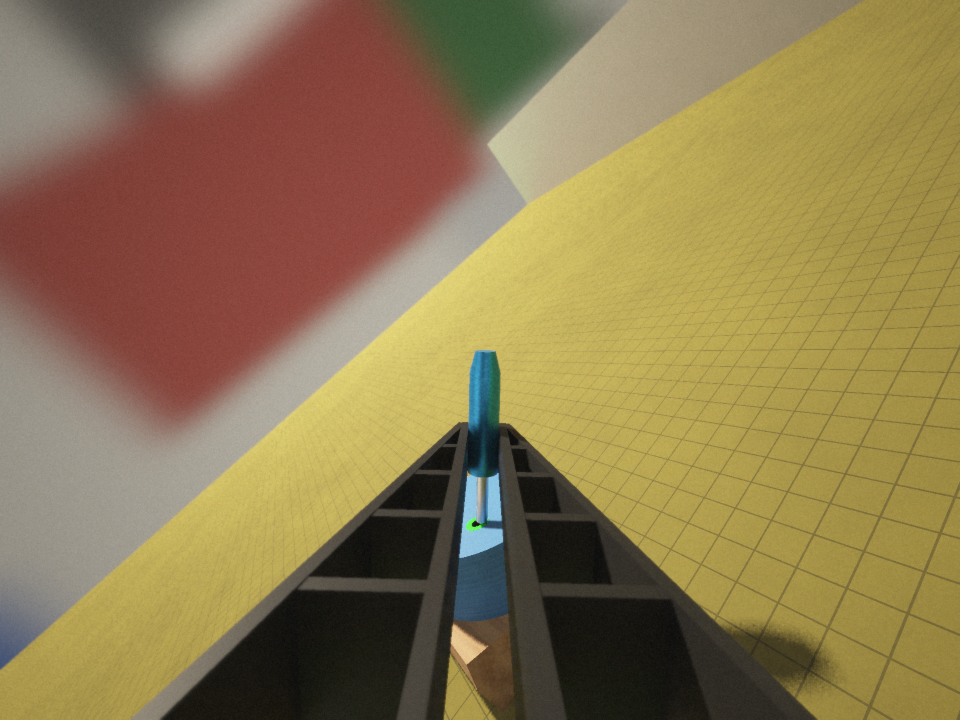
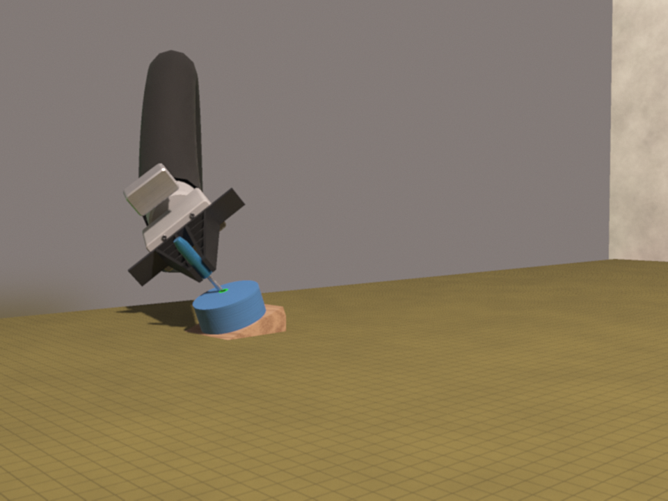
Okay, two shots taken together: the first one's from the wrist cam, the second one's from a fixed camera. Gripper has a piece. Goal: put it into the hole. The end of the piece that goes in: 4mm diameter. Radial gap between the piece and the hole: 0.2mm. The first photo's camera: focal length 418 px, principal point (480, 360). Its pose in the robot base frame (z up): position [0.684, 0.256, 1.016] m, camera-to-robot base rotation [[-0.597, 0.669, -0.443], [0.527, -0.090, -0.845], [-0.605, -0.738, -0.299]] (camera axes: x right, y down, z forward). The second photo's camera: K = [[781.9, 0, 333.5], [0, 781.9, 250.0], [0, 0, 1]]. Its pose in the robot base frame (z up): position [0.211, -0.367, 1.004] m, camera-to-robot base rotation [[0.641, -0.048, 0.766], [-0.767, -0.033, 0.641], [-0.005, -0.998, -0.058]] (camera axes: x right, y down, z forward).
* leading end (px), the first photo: (481, 521)
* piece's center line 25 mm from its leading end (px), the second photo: (202, 269)
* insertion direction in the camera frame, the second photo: [0.25, 0.92, 0.30]
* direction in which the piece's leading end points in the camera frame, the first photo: [-0.02, 0.99, 0.13]
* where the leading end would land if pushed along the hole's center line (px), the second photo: (221, 291)
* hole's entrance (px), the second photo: (223, 290)
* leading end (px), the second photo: (220, 290)
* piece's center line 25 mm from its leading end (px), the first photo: (483, 451)
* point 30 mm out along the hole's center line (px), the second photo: (212, 258)

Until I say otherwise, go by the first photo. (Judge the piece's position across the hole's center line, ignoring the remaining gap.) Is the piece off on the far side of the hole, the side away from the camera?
No
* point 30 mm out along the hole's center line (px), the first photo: (446, 445)
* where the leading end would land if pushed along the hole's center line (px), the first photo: (482, 523)
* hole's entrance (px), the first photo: (477, 523)
